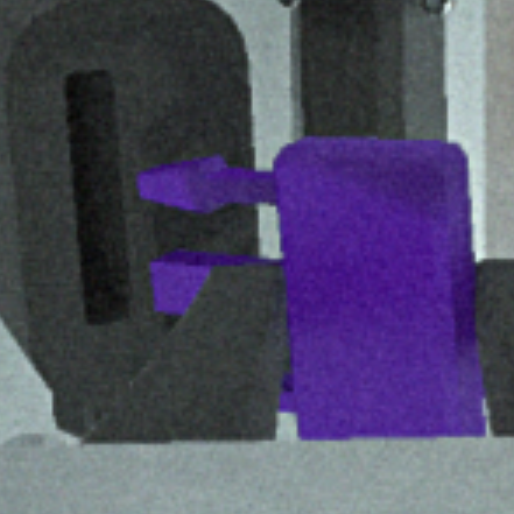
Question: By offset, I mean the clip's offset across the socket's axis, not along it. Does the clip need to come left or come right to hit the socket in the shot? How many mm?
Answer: Left, 5.1 mm

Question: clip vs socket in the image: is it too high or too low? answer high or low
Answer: low

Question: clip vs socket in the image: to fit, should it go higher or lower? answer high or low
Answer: high

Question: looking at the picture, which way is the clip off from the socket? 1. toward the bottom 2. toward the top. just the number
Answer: 1

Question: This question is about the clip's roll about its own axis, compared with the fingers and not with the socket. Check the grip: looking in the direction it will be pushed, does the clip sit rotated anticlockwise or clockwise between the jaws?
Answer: It sits rotated anticlockwise between the jaws.

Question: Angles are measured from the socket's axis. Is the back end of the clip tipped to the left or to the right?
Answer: right

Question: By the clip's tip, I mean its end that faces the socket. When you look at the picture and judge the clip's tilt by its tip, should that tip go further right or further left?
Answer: The tip should go further right.

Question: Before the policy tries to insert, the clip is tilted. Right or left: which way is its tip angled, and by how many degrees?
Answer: Left, 33 degrees

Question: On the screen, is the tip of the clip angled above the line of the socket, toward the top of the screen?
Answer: No

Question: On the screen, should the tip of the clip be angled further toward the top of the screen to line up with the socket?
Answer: Yes
